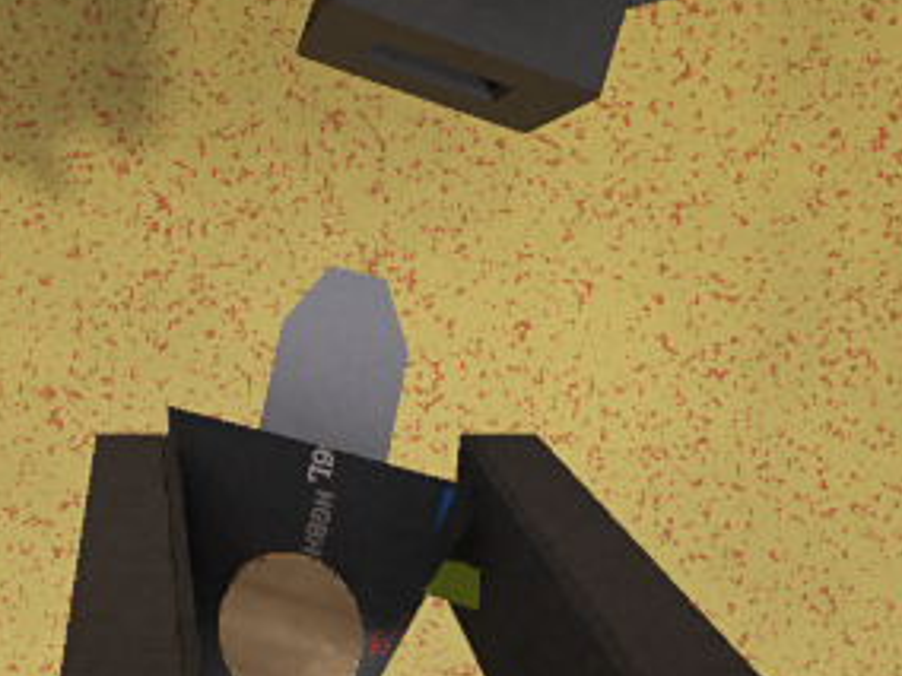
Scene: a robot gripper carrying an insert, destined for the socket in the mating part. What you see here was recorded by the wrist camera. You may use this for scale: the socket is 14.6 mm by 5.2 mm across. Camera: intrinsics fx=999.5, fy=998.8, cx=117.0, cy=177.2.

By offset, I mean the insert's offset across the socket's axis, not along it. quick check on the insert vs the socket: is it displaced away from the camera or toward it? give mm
away from the camera, 7.2 mm
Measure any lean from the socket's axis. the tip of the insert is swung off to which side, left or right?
left
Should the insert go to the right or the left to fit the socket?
It should go to the right.
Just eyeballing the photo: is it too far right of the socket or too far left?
It's too far left.
